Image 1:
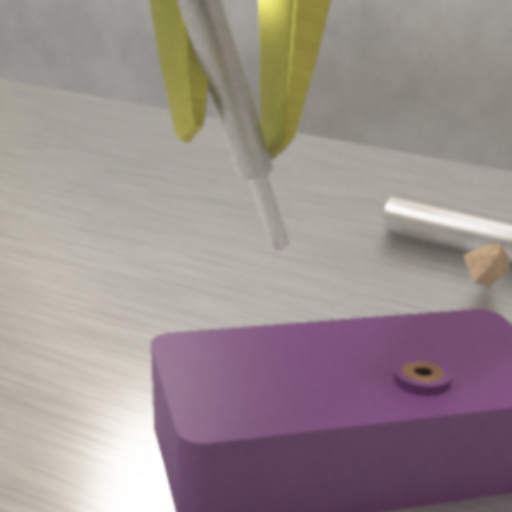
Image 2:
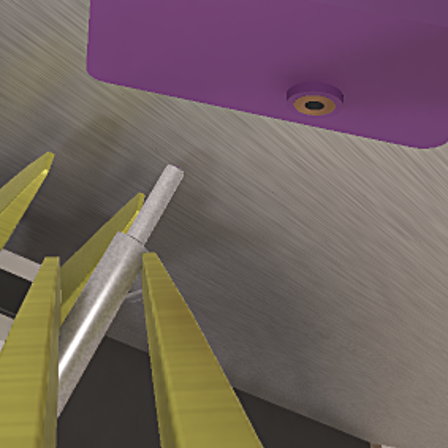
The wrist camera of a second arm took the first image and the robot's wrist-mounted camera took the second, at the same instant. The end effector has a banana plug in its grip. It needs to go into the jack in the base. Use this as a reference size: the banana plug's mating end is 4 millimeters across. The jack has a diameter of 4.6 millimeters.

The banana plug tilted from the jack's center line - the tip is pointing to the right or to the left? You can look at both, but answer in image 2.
Right

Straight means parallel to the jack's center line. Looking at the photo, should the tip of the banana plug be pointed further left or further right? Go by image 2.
It should be pointed further left.

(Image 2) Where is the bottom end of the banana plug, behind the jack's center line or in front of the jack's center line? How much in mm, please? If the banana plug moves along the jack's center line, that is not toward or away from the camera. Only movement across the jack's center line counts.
In front, 17.4 mm

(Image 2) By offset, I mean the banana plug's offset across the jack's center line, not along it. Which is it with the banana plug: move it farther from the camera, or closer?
Move it farther from the camera, 17.4 mm.
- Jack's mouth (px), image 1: [423, 371]
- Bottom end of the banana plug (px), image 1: [281, 246]
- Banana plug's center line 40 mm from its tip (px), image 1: [220, 64]
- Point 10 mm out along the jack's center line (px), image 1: [428, 333]
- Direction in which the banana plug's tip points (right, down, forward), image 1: [0.26, 0.77, 0.59]
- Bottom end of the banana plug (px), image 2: [176, 168]
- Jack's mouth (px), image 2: [314, 105]
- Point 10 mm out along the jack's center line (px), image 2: [314, 141]
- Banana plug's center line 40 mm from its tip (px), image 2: [69, 352]
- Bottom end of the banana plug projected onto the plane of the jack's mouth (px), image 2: [191, 57]
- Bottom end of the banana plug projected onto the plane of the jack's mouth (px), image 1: [275, 363]
